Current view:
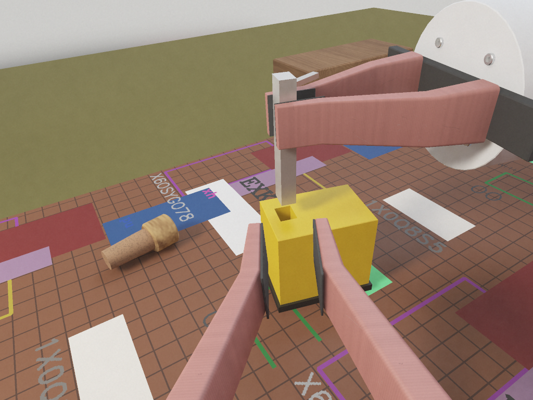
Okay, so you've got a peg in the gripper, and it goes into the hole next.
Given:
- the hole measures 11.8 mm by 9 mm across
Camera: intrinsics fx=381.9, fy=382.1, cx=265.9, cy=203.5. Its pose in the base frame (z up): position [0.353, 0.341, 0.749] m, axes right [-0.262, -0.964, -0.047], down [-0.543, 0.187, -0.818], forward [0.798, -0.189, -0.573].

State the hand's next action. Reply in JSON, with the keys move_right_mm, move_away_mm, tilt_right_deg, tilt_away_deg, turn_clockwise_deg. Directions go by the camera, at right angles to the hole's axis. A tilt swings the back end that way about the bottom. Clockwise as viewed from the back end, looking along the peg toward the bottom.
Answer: {"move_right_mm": -0.3, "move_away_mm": -0.1, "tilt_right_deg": 0, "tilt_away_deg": 0, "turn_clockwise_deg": 0}

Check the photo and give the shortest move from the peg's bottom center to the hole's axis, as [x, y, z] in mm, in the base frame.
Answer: [0.0, 0.3, 0.0]

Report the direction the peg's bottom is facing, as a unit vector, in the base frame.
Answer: [0.00, 0.01, -1.00]

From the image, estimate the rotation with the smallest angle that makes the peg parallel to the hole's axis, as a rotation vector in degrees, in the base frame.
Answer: [0, 0, 0]

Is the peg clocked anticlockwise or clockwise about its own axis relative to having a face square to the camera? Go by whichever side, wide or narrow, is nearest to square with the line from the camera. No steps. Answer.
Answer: Anticlockwise

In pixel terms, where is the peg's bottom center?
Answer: [285, 199]

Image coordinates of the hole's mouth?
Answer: [285, 213]

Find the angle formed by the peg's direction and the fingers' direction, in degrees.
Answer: 89°

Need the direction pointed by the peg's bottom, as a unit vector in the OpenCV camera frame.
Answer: [0.04, 0.82, 0.57]

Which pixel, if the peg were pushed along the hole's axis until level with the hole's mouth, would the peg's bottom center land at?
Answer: [286, 213]
